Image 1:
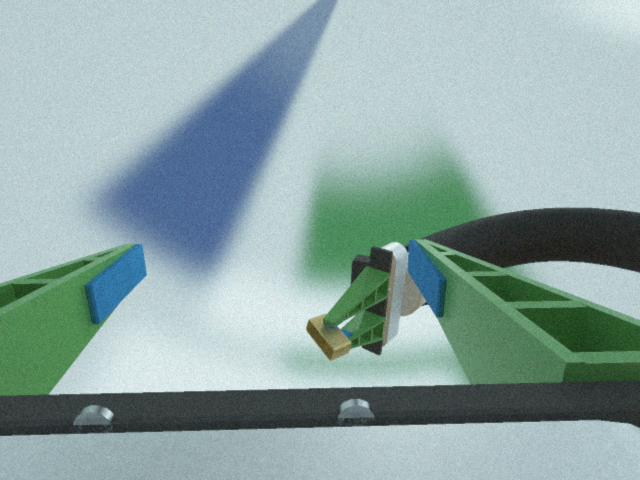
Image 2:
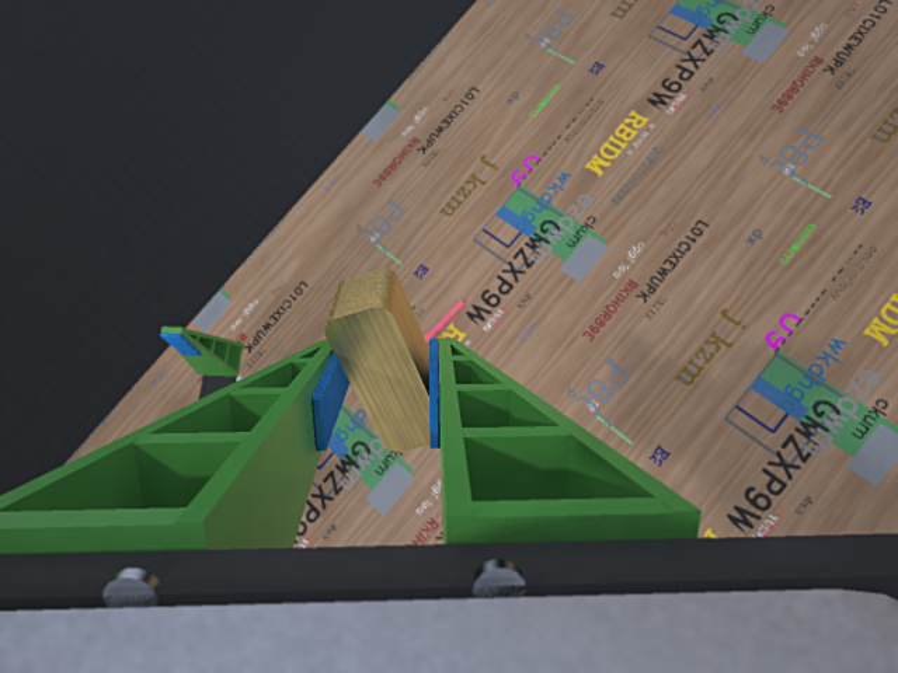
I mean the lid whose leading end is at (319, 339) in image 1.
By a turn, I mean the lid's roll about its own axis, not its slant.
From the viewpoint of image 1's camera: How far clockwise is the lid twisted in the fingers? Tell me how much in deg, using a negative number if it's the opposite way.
18

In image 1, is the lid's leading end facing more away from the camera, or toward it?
Toward

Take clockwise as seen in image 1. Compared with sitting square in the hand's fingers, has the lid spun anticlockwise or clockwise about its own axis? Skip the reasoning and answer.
Clockwise
